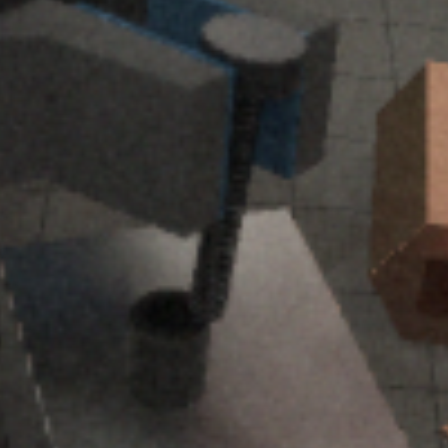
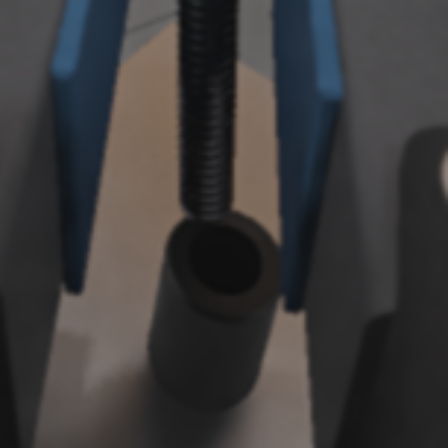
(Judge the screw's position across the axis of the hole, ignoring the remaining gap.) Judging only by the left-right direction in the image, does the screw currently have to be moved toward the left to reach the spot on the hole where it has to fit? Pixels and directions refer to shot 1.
Yes
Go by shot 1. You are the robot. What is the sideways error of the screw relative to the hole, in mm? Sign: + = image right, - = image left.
+4.4 mm
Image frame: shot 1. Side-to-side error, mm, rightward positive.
4.4 mm
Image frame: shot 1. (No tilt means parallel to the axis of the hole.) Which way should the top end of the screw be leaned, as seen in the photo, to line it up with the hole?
Left
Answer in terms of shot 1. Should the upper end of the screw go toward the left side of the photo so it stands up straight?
Yes
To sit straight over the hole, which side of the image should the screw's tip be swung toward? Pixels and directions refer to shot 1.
Right
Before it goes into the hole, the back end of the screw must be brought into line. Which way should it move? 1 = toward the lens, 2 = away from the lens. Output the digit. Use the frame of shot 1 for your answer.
1
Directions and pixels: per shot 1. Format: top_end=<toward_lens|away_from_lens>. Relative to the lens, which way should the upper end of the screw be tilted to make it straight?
top_end=toward_lens
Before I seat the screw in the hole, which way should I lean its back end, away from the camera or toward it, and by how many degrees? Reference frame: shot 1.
Toward the camera, by 7 degrees.
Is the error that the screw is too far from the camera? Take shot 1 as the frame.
No
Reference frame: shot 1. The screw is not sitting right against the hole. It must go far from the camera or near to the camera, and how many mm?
Far from the camera, by 0.9 mm.
